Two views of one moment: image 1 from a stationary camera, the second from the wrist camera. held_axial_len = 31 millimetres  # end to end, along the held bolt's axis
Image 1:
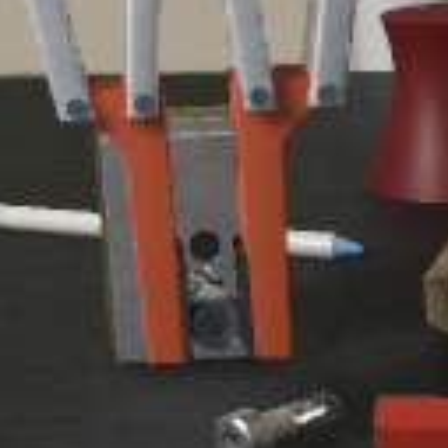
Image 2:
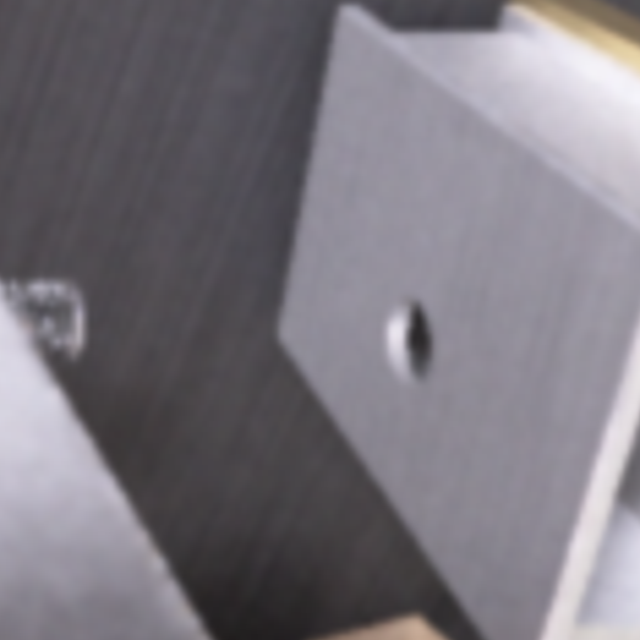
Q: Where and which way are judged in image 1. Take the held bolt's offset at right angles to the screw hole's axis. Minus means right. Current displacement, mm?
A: 1.7 mm
